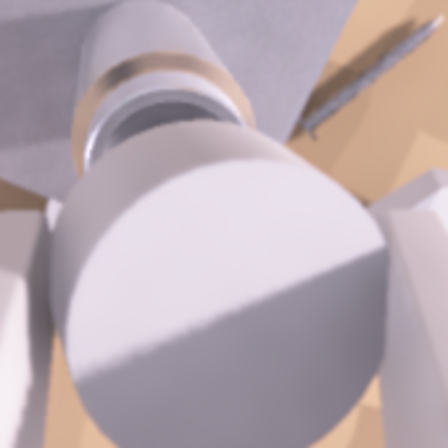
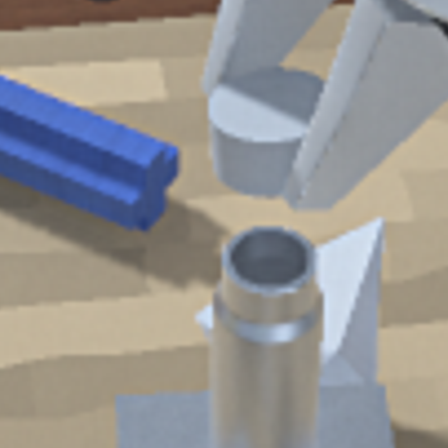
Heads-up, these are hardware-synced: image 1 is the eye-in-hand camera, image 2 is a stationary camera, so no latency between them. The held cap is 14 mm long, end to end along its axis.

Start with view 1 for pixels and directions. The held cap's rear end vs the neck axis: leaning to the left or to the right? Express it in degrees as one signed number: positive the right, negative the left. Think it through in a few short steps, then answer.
Leading end at (193, 262)
10 mm back along its center line: (224, 304)
If it were straight, that would be at (204, 306)
The difference has a component of 19.6 px to the right
At about 12.36 px/mm, that's 19.6 / 12.36 = 1.6 mm
Its rear end leans asin(1.6 / 10) = 9° that way, so its leading end points to the left
=> 9
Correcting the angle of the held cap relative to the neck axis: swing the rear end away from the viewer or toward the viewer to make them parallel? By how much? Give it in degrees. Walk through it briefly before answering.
Leading end at (193, 262)
10 mm back along its center line: (224, 304)
If it were straight, that would be at (204, 306)
The difference has a component of 4.2 px away from the viewer
At about 11.32 px/mm, that's 4.2 / 11.32 = 0.4 mm
Its rear end leans asin(0.4 / 10) = 2° that way, so its leading end points toward the viewer
=> Toward, 2 degrees
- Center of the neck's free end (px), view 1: (172, 171)
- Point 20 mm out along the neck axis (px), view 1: (186, 225)
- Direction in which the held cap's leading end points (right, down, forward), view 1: [-0.32, -0.27, 0.91]
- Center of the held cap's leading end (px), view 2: (276, 161)
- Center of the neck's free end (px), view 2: (270, 258)
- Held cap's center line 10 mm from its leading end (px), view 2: (273, 121)
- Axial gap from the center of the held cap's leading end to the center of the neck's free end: 28.9 mm
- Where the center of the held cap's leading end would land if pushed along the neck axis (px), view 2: (272, 257)
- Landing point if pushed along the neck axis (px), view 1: (171, 176)
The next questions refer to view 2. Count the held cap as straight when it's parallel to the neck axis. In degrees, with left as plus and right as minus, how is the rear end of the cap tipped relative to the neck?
+5°
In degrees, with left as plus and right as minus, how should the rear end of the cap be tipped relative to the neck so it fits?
-5°
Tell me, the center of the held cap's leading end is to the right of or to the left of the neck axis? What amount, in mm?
Right, 0.6 mm
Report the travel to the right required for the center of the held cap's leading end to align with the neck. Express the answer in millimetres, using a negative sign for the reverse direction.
-0.6
